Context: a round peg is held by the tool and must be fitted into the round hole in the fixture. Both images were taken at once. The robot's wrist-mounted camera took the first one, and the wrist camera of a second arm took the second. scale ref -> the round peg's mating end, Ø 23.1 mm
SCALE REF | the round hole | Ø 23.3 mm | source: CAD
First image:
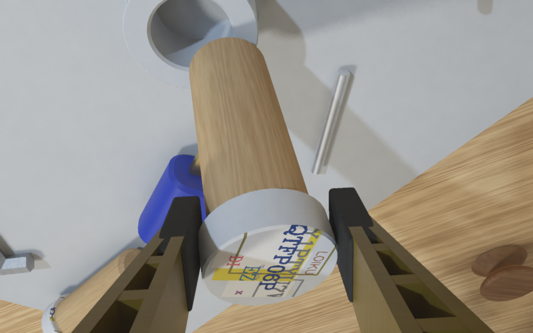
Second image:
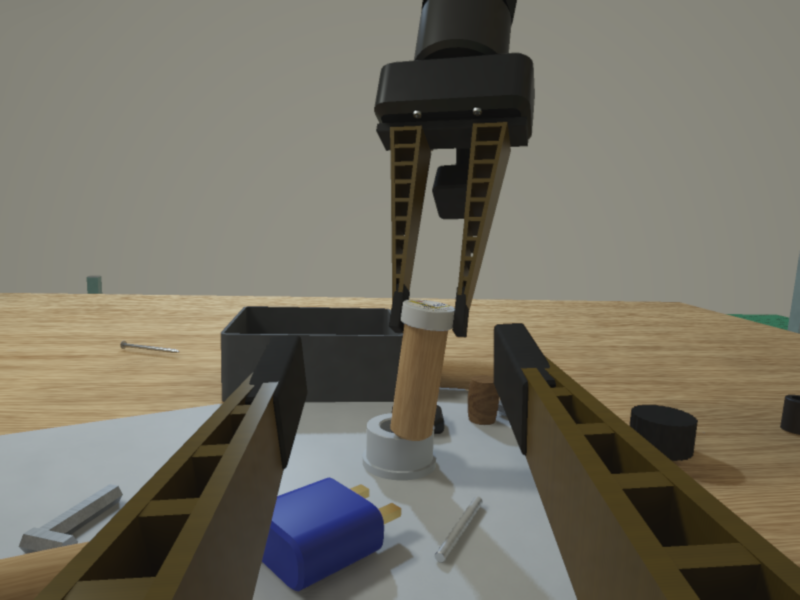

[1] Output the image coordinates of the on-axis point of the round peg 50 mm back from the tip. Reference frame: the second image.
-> (423, 345)
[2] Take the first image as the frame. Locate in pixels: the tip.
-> (227, 68)
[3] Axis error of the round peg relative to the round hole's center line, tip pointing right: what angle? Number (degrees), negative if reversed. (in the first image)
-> -6
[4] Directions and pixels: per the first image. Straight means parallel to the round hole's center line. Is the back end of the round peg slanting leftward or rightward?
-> It slants rightward.
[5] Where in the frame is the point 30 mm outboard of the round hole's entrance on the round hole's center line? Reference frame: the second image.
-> (402, 374)
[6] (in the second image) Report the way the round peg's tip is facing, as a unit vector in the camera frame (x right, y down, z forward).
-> [-0.13, 0.97, 0.19]
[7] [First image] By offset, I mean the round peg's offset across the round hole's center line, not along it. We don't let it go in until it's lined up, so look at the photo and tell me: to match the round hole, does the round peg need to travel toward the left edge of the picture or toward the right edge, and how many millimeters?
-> Toward the left edge, 10.4 mm
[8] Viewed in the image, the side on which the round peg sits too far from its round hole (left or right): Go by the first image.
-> Right
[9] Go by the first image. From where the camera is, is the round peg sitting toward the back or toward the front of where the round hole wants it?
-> back
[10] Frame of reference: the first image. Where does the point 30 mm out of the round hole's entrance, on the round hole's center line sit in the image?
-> (188, 99)
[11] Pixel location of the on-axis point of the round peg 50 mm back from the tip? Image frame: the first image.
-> (254, 190)
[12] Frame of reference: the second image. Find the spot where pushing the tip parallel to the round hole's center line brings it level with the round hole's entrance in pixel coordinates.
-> (410, 434)
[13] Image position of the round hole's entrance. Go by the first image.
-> (191, 35)
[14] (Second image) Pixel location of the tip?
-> (410, 432)
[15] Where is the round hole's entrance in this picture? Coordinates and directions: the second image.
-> (400, 425)
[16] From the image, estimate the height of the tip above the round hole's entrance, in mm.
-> 1.1 mm
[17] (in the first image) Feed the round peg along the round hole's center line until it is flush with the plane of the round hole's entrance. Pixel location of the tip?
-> (227, 65)
